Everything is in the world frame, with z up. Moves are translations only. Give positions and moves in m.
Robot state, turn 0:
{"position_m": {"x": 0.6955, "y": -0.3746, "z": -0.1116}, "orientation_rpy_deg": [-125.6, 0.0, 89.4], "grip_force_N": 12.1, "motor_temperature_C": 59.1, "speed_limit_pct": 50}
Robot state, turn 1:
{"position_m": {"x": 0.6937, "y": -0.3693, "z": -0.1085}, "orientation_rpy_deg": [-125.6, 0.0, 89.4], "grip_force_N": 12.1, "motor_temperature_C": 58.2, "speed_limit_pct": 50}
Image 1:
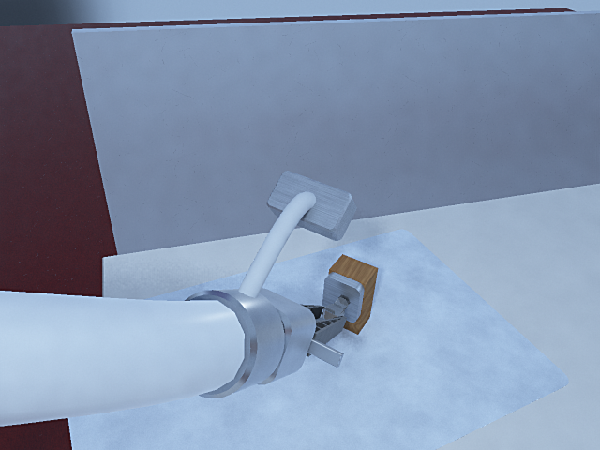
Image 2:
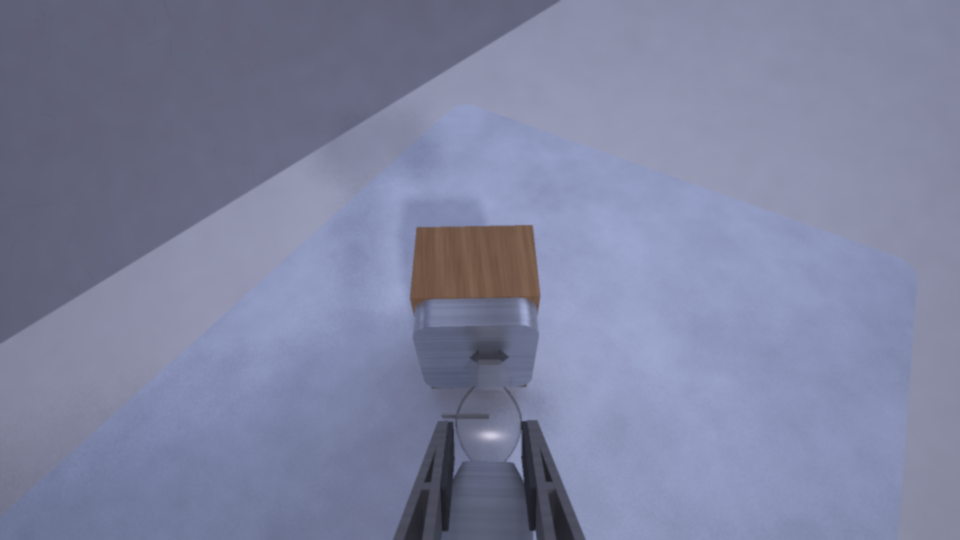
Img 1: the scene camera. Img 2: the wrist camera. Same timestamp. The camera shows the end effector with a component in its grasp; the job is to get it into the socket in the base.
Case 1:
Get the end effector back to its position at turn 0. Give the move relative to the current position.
{"x": 0.0018, "y": -0.0053, "z": -0.0031}
